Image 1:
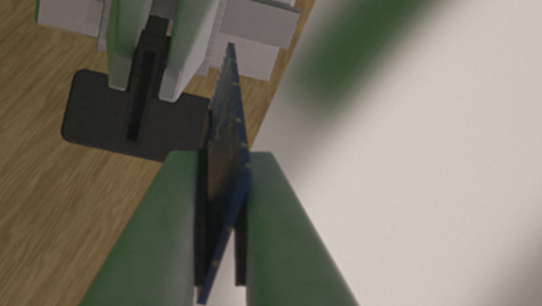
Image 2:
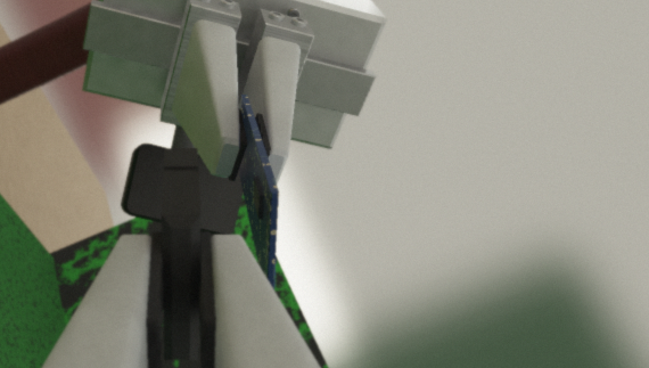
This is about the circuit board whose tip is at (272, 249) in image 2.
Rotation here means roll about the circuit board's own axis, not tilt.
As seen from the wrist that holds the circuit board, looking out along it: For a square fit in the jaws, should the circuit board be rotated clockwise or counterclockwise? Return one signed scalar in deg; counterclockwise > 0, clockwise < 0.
16
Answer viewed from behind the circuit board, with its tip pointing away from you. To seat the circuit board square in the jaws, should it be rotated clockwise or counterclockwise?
counterclockwise
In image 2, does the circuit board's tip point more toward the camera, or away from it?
toward
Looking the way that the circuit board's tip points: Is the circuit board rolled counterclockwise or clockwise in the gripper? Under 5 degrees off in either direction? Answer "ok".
clockwise
